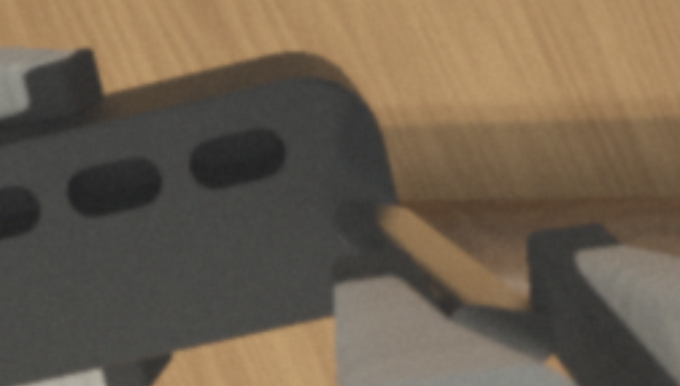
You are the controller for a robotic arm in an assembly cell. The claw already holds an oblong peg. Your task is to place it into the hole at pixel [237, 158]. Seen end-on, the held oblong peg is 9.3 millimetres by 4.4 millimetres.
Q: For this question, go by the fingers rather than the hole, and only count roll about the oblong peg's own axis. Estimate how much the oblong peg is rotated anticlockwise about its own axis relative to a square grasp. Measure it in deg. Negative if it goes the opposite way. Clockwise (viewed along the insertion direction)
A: -19

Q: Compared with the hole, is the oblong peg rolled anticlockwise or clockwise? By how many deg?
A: 25° clockwise

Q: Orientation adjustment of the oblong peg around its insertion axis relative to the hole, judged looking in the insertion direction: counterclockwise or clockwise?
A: counterclockwise

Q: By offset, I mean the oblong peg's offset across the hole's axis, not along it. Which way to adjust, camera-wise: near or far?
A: Near.

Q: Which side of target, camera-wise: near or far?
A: Far.

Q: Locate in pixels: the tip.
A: [374, 224]

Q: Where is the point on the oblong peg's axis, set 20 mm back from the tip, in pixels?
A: [446, 286]

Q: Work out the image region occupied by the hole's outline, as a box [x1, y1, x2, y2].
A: [189, 128, 286, 189]

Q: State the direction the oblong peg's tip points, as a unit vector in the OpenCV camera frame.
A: [-0.13, -0.10, 0.99]

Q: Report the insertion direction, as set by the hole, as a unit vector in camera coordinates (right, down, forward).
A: [0.04, -0.13, 0.99]

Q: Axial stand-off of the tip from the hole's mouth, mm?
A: Hard to tell from nearly end-on: about 0 to 11 mm. A look from the side would help.

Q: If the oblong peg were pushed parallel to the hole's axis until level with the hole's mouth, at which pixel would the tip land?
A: [370, 214]

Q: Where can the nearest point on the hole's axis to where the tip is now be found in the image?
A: [238, 167]
